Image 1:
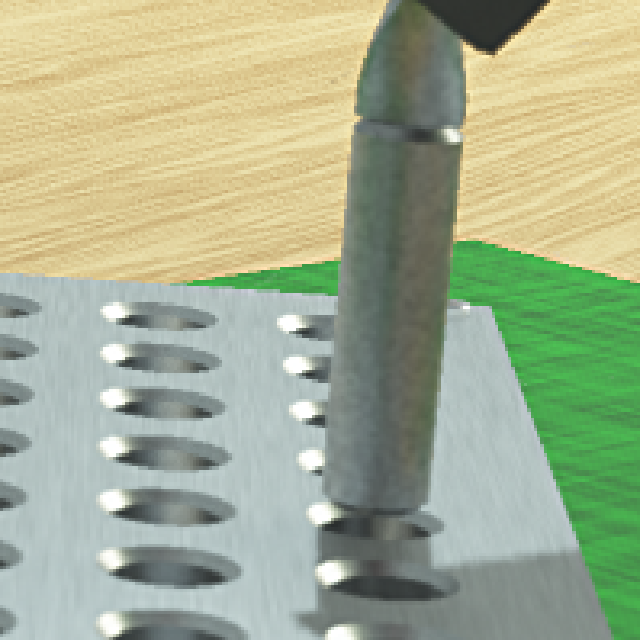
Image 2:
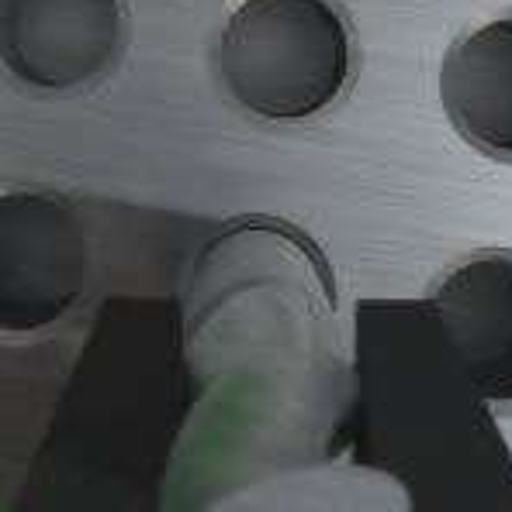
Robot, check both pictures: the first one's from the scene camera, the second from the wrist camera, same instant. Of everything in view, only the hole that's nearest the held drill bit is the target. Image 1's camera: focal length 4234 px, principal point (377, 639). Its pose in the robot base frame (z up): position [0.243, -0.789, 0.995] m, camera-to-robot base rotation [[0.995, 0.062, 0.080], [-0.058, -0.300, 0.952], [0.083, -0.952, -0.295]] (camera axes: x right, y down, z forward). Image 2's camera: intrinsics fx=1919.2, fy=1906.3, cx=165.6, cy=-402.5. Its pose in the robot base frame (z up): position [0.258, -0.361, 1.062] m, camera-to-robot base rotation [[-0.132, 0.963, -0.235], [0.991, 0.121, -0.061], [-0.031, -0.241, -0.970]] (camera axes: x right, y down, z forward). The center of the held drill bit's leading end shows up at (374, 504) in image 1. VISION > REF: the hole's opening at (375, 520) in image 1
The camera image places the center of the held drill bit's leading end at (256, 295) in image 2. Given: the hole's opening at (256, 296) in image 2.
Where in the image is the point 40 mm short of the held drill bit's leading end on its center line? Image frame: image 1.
(408, 133)
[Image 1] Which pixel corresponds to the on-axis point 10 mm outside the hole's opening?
(383, 429)
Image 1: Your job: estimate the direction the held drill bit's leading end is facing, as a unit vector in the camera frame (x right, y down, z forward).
[-0.09, 0.95, 0.29]
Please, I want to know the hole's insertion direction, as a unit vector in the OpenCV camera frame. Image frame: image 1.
[-0.08, 0.95, 0.30]
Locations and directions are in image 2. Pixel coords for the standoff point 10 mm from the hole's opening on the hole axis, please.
(257, 309)
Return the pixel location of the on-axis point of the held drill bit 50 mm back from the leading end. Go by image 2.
(267, 385)
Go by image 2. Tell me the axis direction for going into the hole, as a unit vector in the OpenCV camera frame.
[0.03, 0.24, 0.97]
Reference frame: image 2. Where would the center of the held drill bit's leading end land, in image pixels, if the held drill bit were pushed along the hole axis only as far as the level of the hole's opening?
(256, 293)
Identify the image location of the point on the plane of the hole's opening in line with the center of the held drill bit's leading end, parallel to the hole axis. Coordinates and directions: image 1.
(372, 520)
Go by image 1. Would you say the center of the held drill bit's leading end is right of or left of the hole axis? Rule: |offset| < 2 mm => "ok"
ok
